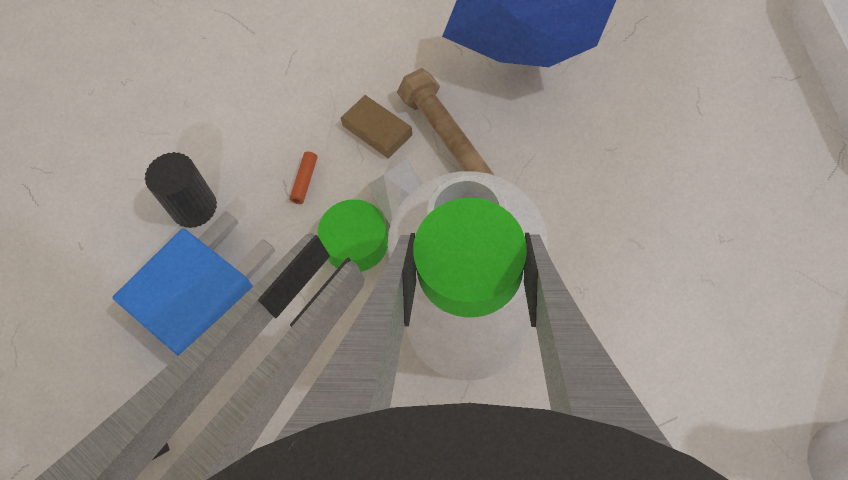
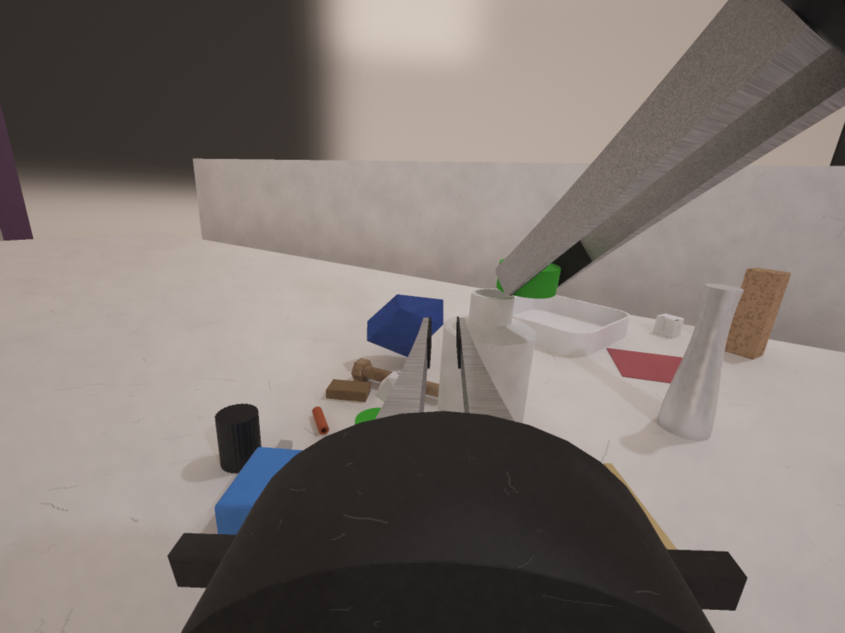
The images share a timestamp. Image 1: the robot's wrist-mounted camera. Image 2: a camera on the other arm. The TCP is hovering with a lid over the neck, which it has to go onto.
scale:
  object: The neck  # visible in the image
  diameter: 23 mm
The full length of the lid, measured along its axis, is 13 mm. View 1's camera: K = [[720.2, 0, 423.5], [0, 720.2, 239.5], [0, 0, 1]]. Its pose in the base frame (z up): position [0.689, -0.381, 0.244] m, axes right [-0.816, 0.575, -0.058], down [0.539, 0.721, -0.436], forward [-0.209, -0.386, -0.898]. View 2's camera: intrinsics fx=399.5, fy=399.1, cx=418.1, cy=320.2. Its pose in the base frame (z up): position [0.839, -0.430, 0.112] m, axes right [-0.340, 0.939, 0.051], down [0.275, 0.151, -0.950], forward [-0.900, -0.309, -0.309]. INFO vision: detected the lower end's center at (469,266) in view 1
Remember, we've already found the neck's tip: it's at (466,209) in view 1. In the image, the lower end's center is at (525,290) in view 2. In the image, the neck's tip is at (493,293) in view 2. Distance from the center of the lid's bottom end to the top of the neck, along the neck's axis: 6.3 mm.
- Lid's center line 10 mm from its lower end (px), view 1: (469,252)
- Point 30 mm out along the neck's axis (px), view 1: (466,152)
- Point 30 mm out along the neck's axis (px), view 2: (499,235)
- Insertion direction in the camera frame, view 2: [-0.05, 0.95, 0.31]
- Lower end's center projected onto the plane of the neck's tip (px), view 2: (523,302)
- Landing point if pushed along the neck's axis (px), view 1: (469,276)
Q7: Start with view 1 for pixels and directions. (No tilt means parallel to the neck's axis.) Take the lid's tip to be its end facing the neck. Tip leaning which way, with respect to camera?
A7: Away from the camera.
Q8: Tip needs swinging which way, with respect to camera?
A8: Toward the camera.
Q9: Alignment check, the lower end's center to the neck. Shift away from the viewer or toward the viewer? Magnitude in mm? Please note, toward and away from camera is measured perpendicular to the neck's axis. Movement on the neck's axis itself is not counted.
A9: Away, 20.7 mm
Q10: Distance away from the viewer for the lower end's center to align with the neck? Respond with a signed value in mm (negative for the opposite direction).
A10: 20.7
